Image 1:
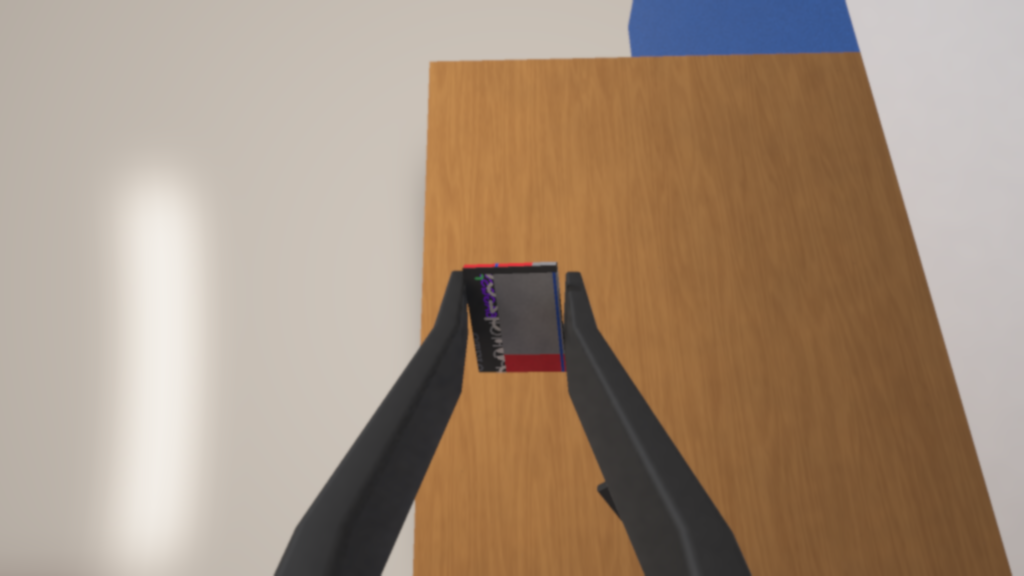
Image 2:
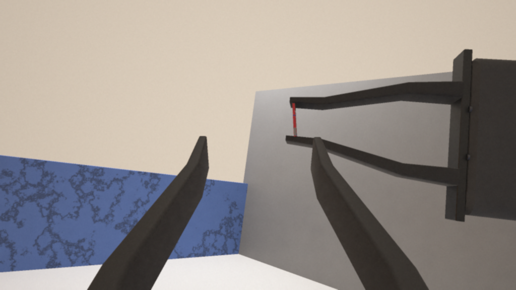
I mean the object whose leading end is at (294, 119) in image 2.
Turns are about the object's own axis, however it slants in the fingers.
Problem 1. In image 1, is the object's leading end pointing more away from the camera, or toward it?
away
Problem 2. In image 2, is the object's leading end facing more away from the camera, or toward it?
toward
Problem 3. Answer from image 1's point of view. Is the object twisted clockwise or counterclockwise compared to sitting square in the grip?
clockwise
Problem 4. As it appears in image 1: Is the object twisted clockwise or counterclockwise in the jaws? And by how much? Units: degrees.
clockwise, 9 deg
